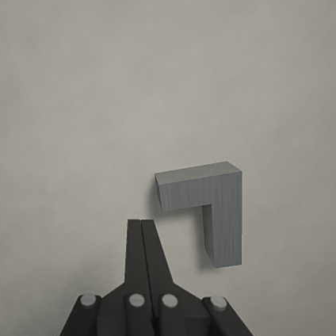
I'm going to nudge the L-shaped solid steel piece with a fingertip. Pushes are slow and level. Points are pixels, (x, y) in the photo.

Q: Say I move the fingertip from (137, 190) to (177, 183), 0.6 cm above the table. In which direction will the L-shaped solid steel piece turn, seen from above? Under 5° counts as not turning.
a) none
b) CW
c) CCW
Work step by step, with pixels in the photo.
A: In the photo, it goes mostly right.
The center of mass is at (209, 207). Projected to the push's height, it's at (205, 203).
The push's line passes above the center of mass.
Pushing right, above the center of mass, turns it clockwise.
Answer: b
